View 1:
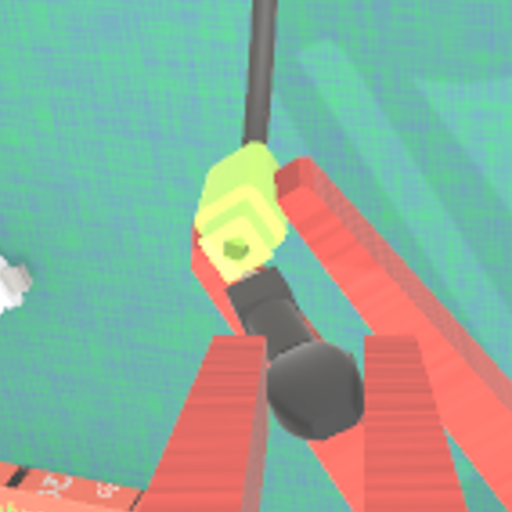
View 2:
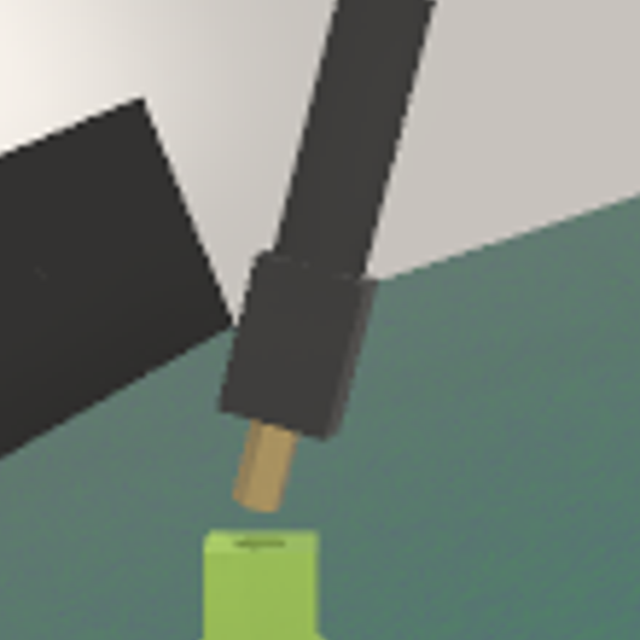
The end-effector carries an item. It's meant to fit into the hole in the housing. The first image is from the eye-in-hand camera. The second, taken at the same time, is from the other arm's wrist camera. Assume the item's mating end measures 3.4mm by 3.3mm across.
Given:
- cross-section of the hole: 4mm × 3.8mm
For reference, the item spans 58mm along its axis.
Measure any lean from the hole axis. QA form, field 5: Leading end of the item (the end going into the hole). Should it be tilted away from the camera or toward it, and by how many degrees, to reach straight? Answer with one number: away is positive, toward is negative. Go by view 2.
-2°
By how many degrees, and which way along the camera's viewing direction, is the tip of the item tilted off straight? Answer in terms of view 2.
2° away from the camera
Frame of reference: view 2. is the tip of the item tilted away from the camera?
yes
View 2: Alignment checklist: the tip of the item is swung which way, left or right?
left
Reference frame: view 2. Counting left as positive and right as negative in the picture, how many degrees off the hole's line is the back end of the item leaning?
-14°
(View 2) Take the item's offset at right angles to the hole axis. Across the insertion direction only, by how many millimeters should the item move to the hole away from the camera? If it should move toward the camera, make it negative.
+4 mm
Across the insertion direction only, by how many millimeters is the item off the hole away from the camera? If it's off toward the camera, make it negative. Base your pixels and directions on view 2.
-4 mm
